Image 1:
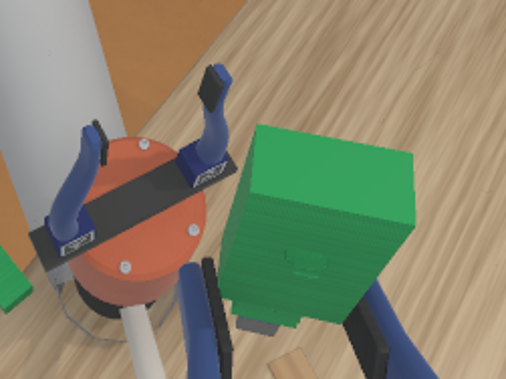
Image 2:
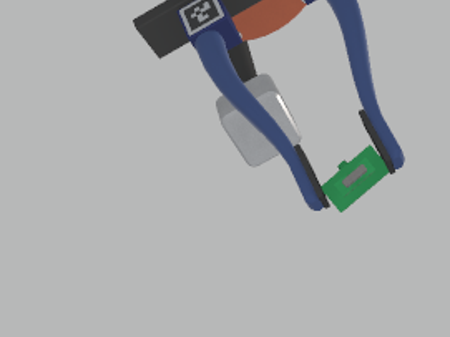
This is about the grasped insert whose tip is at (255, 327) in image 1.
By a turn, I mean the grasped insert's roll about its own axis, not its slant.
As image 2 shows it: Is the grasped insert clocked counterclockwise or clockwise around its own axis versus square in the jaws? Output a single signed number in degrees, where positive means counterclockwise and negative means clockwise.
12.6
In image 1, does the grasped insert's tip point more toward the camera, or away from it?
away
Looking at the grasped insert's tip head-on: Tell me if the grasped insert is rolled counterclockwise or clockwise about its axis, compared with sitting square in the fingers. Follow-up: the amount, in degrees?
12.6° counterclockwise
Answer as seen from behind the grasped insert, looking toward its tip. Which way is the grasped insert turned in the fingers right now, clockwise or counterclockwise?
clockwise
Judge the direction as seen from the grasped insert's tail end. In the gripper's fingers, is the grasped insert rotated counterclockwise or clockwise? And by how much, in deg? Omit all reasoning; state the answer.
12.6° clockwise
